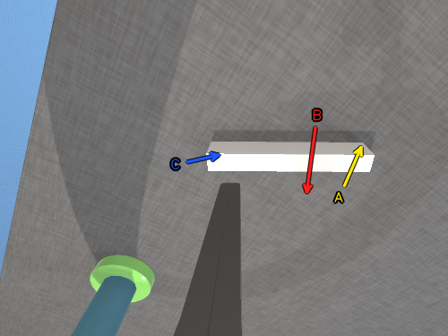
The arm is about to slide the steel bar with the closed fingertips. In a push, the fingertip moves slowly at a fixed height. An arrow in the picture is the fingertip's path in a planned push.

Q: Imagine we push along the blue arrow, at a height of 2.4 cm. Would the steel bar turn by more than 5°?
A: No
